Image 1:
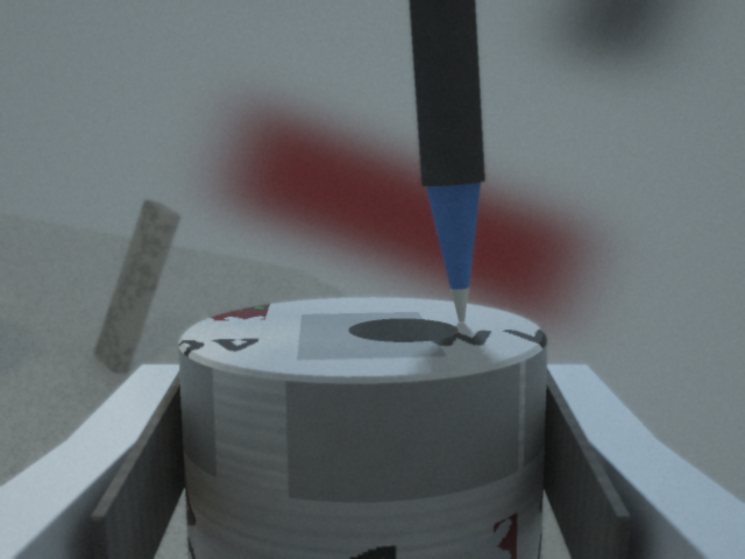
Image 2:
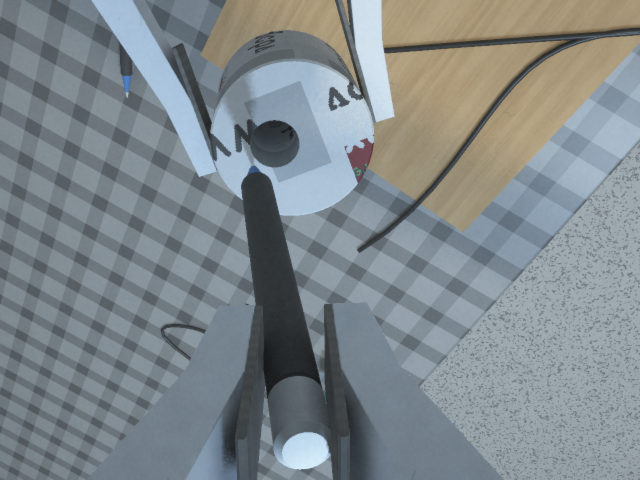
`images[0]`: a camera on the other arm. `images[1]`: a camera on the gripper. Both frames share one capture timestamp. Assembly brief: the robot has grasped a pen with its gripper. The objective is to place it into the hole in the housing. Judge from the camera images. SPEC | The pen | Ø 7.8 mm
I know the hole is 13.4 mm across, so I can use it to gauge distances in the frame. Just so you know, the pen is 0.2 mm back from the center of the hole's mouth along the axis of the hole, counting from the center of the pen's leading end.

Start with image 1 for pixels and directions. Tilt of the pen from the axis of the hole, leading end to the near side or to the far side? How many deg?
far side, 1.2°
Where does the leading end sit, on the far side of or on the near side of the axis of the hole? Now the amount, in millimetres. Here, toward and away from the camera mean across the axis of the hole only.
far side, 4 mm
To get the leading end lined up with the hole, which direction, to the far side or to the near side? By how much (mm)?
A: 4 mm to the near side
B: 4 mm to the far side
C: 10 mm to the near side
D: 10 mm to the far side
A
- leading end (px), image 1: x=461, y=321
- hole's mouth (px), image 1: x=403, y=329
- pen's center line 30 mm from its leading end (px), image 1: x=446, y=77
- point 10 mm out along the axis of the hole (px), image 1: x=403, y=247
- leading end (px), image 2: x=252, y=164
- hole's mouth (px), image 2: x=274, y=144
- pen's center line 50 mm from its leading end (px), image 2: x=266, y=241
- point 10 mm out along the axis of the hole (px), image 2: x=275, y=157
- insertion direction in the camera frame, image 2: [-0.08, -0.45, 0.89]
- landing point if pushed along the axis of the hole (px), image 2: x=252, y=164
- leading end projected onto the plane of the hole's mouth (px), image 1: x=461, y=322
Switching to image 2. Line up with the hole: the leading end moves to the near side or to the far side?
near side
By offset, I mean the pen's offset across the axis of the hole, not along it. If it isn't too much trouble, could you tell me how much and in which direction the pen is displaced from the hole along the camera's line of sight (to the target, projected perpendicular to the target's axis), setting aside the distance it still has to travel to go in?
6 mm away from the camera
